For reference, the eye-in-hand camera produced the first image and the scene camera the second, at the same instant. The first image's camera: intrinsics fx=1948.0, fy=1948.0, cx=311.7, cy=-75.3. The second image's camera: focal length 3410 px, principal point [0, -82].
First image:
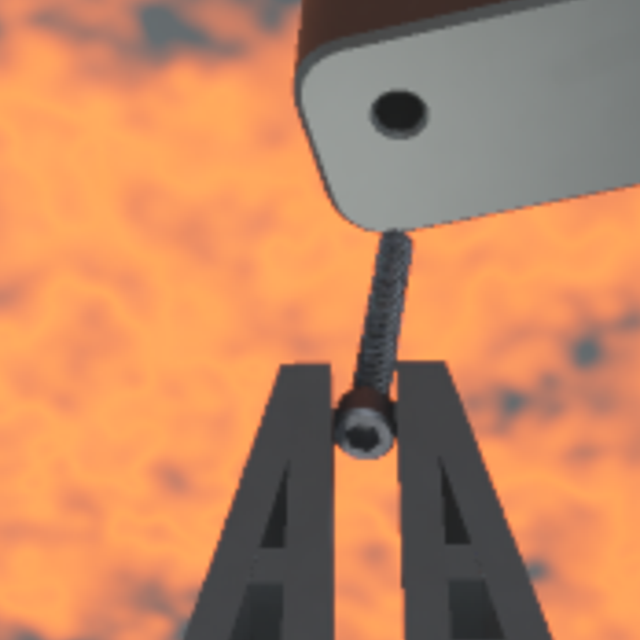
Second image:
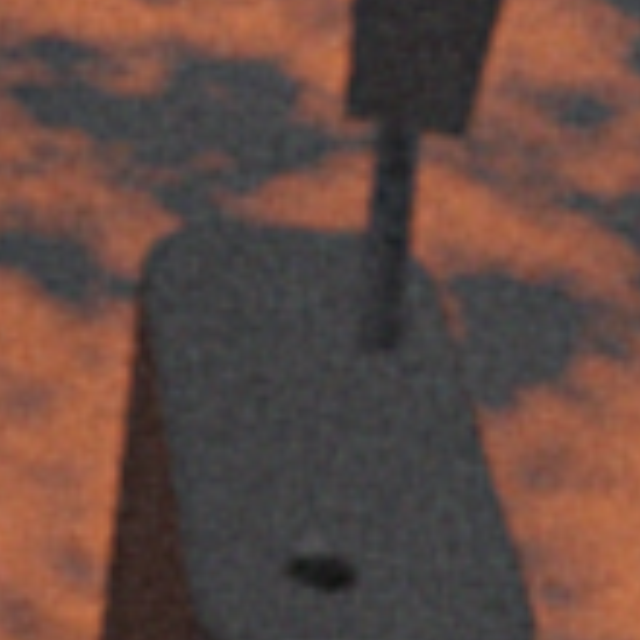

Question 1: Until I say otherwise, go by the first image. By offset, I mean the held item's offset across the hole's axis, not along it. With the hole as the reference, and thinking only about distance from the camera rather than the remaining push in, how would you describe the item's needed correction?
Closer to the camera
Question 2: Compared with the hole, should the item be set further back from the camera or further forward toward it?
Further forward
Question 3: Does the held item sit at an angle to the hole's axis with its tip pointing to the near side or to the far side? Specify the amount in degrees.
far side, 2°
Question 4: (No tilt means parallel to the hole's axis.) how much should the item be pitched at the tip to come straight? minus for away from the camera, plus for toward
+2°
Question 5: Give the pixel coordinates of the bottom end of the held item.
[396, 242]
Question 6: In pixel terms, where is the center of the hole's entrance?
[399, 114]
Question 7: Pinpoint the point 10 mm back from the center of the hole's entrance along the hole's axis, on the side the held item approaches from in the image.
[397, 181]
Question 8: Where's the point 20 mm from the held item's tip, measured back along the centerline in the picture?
[369, 402]
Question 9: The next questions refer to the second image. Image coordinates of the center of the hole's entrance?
[323, 567]
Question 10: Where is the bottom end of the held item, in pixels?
[378, 346]
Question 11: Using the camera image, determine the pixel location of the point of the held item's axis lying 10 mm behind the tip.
[391, 209]
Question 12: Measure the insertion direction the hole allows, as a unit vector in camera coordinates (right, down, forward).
[-0.08, 0.90, 0.42]
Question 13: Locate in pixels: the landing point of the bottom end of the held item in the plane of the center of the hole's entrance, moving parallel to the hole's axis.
[344, 571]
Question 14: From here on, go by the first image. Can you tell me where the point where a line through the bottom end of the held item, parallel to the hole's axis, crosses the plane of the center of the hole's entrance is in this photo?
[399, 127]
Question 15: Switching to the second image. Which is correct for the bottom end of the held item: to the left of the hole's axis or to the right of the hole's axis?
right
